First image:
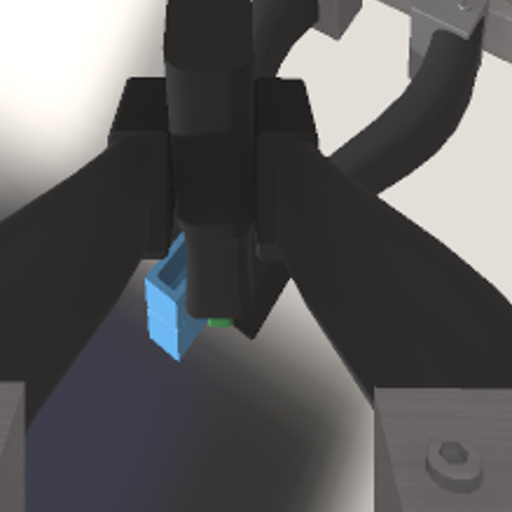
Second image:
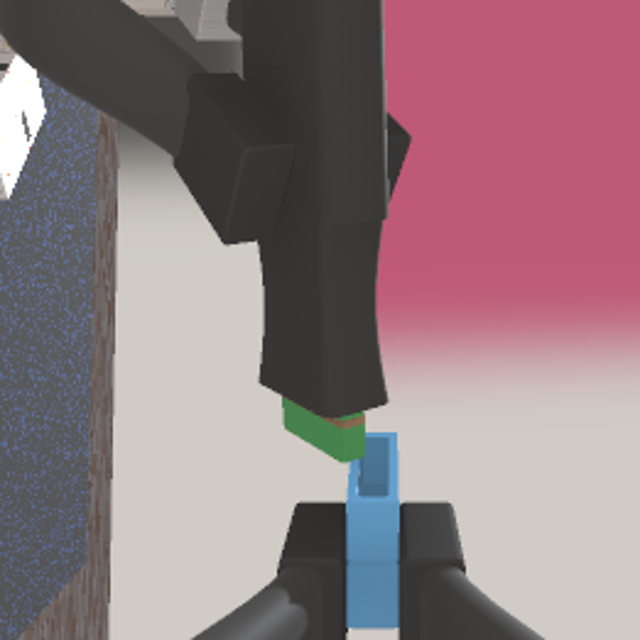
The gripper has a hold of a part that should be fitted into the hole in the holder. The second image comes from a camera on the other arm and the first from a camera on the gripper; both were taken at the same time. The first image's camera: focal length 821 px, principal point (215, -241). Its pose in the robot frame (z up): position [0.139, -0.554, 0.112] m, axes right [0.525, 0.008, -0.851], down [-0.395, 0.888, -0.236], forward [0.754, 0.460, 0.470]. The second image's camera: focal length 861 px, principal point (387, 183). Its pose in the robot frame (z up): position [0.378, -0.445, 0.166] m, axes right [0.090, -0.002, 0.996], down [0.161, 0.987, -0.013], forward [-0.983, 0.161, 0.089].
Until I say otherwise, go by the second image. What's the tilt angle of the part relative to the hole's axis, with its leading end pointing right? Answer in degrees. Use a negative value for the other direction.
1
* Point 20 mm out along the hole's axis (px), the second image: (373, 359)
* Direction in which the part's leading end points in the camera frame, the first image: [0.02, 0.86, 0.52]
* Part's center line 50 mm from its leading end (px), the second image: (313, 171)
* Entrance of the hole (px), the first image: (196, 243)
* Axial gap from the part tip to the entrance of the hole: 2.7 mm

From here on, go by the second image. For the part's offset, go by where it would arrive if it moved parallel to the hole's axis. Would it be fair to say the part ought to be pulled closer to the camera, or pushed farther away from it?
pulled

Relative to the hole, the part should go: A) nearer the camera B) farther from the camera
A
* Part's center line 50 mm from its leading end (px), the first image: (215, 130)
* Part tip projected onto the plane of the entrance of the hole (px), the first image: (220, 281)
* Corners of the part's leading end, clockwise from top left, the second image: (284, 428), (305, 422), (365, 456), (342, 463)

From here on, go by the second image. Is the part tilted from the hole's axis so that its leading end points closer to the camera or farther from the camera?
Closer

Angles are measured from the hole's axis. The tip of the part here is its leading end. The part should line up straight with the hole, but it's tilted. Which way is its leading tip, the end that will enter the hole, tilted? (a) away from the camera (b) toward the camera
b

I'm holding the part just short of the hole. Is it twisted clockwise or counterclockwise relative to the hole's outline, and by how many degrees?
Counterclockwise, 36 degrees.

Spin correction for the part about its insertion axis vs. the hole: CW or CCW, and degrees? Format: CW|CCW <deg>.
CW 36
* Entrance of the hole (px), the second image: (373, 464)
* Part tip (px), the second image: (322, 441)
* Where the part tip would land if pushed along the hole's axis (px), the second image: (322, 455)
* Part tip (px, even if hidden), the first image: (220, 273)
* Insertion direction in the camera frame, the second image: [0.00, 0.99, 0.16]

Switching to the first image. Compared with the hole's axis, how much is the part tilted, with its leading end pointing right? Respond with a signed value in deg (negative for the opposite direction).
1
